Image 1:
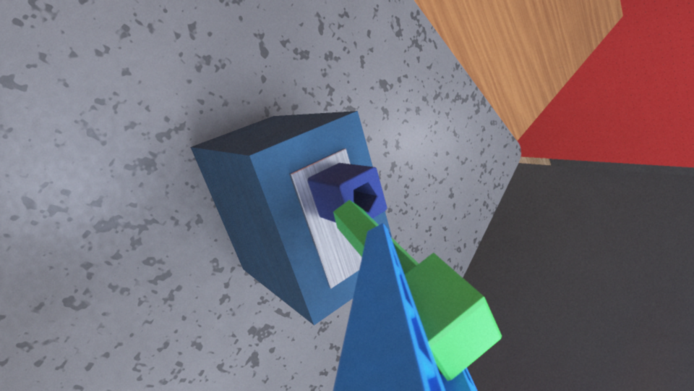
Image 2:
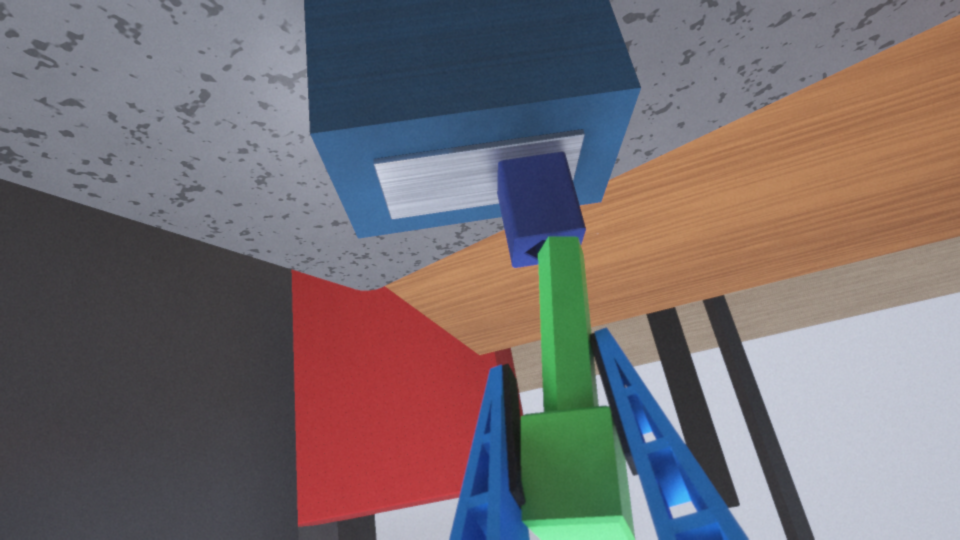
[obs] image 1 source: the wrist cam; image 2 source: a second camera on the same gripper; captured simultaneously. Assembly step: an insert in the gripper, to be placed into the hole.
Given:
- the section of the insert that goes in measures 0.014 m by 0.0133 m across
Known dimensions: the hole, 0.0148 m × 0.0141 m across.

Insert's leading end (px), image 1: (347, 214)
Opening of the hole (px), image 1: (364, 197)
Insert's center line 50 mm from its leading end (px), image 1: (408, 279)
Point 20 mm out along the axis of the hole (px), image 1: (392, 204)
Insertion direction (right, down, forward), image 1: [-0.57, -0.13, 0.81]
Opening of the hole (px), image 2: (547, 249)
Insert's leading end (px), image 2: (561, 249)
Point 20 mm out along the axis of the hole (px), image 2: (560, 304)
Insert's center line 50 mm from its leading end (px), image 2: (572, 403)
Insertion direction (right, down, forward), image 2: [-0.16, -0.90, 0.41]
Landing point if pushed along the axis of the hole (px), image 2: (555, 225)
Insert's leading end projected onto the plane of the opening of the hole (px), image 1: (336, 211)

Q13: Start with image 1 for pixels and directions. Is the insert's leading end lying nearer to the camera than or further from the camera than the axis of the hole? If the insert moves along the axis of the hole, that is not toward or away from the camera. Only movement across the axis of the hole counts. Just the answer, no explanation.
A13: Nearer

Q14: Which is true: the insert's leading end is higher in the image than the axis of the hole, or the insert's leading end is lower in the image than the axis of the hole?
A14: Lower

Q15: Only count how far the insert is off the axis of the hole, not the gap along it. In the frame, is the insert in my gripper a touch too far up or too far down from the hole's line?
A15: down

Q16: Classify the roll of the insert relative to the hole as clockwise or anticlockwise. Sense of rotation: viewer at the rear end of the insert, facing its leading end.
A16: Anticlockwise

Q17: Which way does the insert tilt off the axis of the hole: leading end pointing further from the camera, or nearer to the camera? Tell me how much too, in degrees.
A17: Further, 4°

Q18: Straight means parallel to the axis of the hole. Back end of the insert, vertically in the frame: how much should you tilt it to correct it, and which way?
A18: 17°, up

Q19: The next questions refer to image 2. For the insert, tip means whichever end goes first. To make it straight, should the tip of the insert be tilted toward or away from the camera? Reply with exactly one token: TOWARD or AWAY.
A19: TOWARD

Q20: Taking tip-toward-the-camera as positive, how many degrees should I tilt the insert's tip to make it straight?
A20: 16 degrees
